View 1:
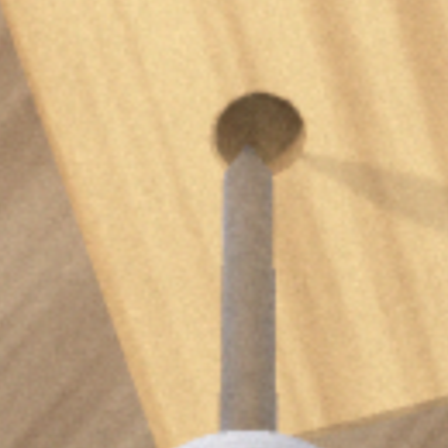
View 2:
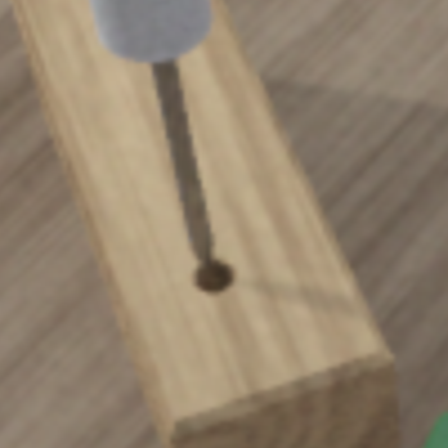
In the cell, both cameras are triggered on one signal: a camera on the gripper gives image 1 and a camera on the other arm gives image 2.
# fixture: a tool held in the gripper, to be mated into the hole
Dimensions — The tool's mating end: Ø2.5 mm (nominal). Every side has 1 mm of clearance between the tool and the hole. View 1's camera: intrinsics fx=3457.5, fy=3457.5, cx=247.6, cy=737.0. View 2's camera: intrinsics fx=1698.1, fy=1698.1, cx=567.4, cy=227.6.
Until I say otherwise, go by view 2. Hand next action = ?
It's lined up and straight, so guide it straight in.
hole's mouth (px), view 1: (260, 137)
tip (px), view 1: (248, 149)
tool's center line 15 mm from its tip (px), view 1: (248, 292)
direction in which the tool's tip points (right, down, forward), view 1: [0.00, -0.57, 0.82]
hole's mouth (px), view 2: (214, 275)
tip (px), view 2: (207, 268)
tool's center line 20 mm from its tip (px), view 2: (180, 144)
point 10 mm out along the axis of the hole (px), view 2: (202, 216)
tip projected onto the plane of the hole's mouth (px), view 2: (208, 275)
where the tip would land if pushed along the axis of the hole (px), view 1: (248, 137)
